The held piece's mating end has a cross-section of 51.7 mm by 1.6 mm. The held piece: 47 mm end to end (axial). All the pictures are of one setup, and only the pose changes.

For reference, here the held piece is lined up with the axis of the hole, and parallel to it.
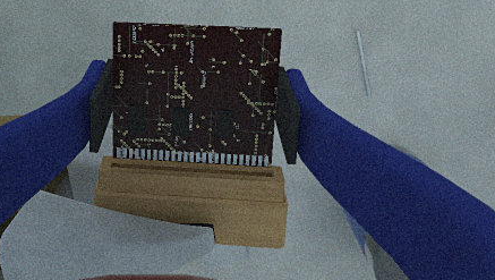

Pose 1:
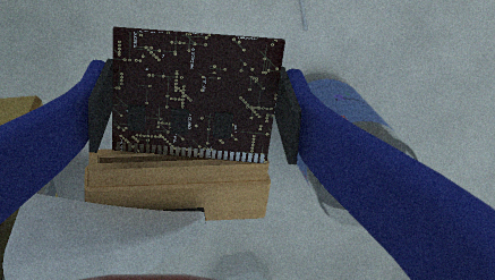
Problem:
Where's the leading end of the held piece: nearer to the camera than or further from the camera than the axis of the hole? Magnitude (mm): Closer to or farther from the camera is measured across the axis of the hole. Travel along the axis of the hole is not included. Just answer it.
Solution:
further, 0.6 mm

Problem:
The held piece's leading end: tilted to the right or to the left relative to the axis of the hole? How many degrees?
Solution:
0.0 deg

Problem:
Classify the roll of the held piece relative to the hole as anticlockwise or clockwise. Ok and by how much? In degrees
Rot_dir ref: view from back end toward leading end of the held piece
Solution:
clockwise, 10.5 deg
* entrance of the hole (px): [178, 156]
